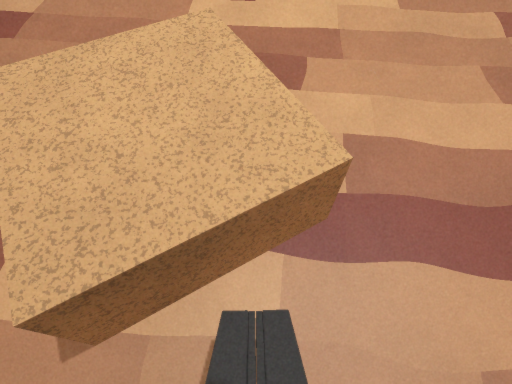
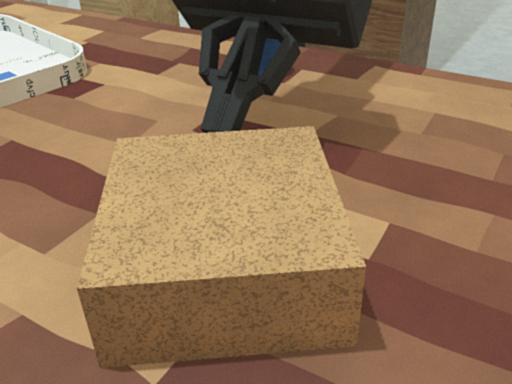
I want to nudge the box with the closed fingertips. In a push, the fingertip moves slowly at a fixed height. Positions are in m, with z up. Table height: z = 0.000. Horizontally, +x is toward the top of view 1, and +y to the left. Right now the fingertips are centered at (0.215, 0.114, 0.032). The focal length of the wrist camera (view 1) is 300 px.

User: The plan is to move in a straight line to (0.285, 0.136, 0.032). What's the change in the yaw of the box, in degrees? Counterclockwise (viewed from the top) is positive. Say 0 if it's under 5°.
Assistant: 8

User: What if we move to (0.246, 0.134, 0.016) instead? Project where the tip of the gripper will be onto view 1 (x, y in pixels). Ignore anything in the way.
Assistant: (210, 256)

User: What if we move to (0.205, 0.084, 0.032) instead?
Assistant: (349, 362)

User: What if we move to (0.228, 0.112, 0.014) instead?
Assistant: (261, 298)

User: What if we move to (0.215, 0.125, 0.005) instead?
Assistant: (228, 337)

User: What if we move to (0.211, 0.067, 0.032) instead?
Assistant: (398, 341)
